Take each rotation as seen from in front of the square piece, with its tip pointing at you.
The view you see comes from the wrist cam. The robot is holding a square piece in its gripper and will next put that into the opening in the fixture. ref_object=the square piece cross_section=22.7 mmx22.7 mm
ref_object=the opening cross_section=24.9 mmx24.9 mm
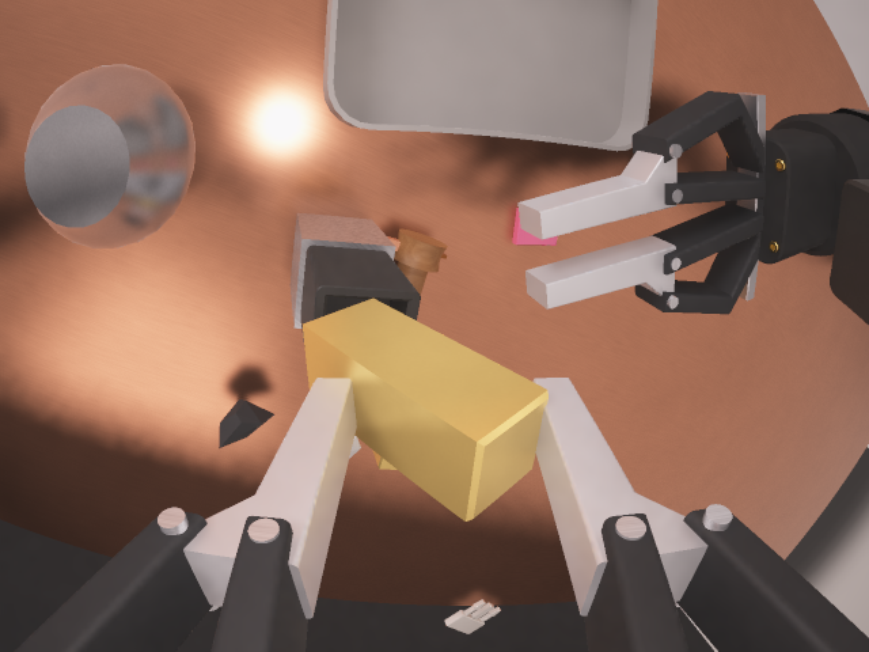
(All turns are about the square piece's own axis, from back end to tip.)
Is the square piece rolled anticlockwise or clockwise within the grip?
anticlockwise
